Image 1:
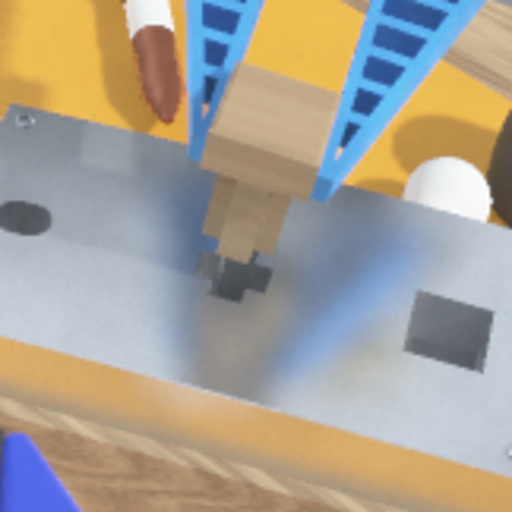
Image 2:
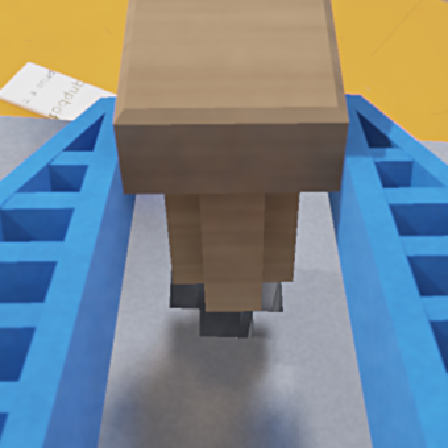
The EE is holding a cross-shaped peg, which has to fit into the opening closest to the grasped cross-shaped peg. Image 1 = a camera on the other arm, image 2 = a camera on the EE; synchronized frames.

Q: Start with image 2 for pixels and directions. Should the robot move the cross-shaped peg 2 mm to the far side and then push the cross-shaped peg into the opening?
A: No. Tilt the cross-shaped peg's tail end 6° right, pivoting on its tip. Then make that move, and push it straight in.
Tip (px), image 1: (241, 232)
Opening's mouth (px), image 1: (233, 271)
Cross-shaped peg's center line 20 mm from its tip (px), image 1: (261, 166)
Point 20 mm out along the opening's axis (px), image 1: (243, 206)
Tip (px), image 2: (232, 260)
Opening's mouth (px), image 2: (226, 288)
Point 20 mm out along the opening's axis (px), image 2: (240, 193)
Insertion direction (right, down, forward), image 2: [-0.11, 0.69, 0.71]
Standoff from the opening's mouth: 10 mm
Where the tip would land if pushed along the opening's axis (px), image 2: (226, 303)
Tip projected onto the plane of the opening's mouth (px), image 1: (236, 263)
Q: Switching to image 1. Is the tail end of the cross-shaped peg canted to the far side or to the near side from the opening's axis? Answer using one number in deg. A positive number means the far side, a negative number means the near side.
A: -1
